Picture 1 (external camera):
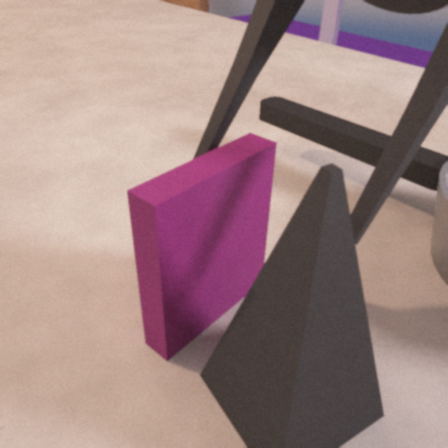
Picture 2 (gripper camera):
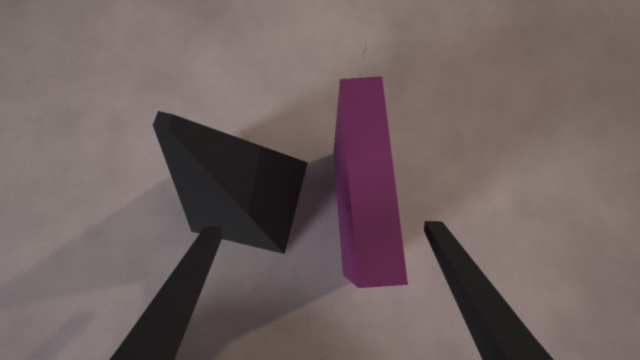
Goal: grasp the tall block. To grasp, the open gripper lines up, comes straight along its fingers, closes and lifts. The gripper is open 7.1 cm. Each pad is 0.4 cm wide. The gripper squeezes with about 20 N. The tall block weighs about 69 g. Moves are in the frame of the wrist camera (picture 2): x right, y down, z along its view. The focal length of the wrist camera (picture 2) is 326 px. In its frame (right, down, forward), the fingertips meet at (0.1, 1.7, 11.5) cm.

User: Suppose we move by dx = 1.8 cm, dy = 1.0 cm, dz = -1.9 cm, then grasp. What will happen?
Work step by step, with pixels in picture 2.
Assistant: Open fingertips: (263, 273) and (504, 267)
Their height above the table: 7.9 cm
Way in: clear.
The fingers overlap it by 0.3 cm from their tips.
Width at the pads: 1.3 cm
Once gripped, the pads press on it head-on.
Weight: about 69 g
Center of mass: (358, 197)
The pads can hold that.
Answer: It's held firmly, and lifts cleanly.
